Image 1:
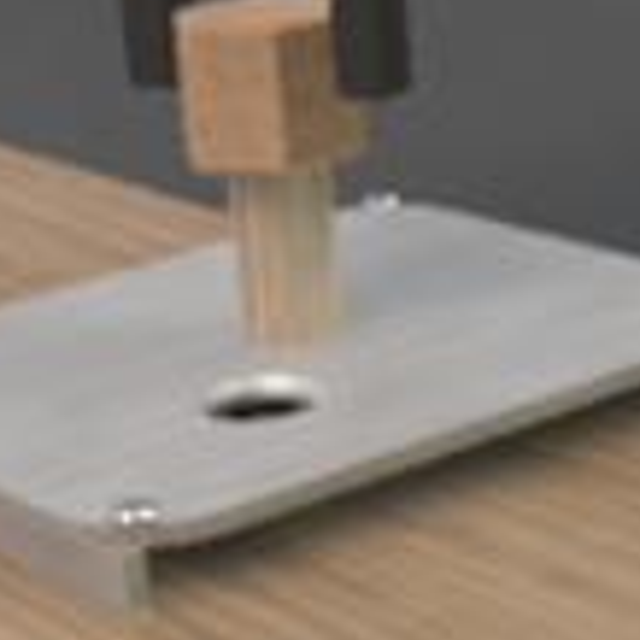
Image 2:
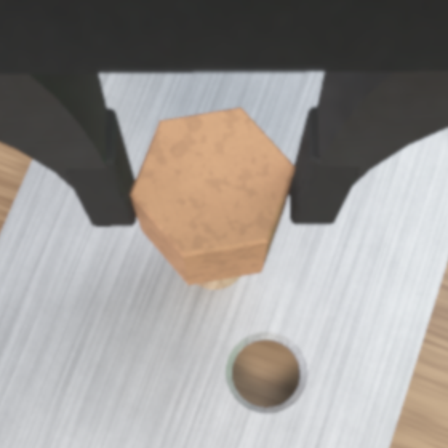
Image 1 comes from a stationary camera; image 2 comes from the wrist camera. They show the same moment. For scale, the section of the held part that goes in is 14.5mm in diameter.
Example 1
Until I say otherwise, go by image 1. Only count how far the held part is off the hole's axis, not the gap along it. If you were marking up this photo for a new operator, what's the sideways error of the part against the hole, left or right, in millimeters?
Right, 5.7 mm
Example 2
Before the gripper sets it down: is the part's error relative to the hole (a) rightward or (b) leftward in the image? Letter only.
a
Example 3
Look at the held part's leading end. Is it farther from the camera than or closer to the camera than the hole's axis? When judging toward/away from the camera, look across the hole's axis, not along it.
farther
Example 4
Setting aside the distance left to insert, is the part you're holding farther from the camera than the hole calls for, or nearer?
Farther
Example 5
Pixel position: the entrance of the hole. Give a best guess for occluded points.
(258, 398)
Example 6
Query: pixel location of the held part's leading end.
(293, 331)
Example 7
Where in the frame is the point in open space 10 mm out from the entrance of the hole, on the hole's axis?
(251, 327)
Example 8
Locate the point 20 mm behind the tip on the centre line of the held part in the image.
(280, 195)
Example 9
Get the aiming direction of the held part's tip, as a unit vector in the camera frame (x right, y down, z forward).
[0.09, 0.94, 0.33]
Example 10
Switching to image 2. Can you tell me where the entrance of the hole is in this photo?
(266, 372)
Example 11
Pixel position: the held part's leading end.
(214, 257)
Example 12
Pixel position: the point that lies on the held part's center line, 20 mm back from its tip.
(214, 229)
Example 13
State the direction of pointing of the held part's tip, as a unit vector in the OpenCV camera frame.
[-0.01, 0.19, 0.98]
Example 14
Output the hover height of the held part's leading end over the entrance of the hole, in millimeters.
0.2
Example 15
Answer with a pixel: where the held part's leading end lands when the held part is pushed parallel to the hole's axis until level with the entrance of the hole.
(214, 258)
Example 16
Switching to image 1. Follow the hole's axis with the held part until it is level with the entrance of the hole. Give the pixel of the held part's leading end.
(293, 332)
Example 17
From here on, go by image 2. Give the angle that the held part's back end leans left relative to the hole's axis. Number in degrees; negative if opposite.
0.3
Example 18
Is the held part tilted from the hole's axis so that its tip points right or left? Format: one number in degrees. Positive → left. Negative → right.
-0.3
